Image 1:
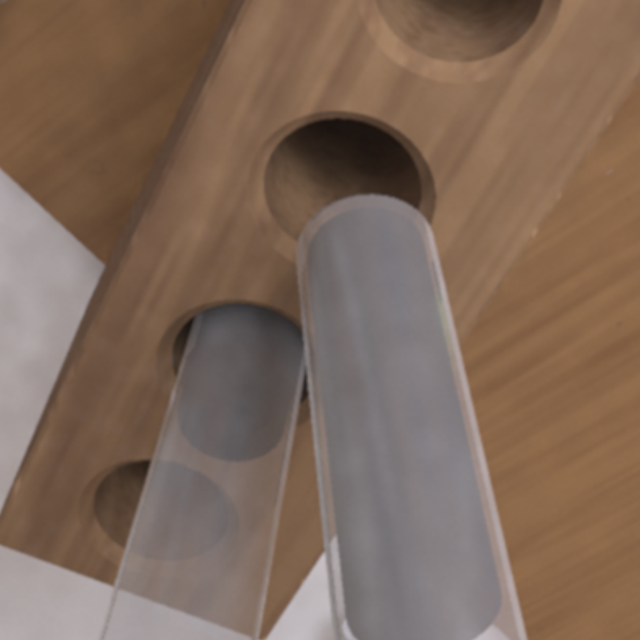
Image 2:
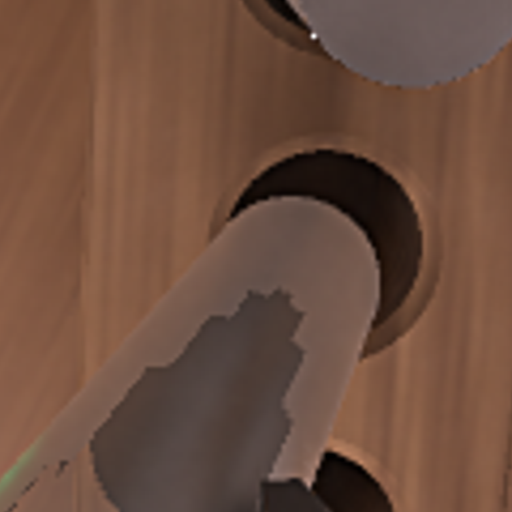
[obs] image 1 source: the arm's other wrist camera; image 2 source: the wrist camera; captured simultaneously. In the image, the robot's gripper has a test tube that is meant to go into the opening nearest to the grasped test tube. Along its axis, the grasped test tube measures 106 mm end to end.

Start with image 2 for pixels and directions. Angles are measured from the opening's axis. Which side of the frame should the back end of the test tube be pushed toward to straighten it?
Right

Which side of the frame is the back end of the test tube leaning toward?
Left

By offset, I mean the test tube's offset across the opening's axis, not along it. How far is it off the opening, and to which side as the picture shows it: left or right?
4.0 mm to the left

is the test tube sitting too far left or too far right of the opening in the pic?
too far left

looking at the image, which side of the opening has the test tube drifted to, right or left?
left

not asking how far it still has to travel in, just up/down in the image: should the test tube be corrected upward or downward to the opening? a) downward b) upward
b

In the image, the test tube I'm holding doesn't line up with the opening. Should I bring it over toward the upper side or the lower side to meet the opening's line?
upper

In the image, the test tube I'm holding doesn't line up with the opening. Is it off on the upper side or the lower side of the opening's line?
lower
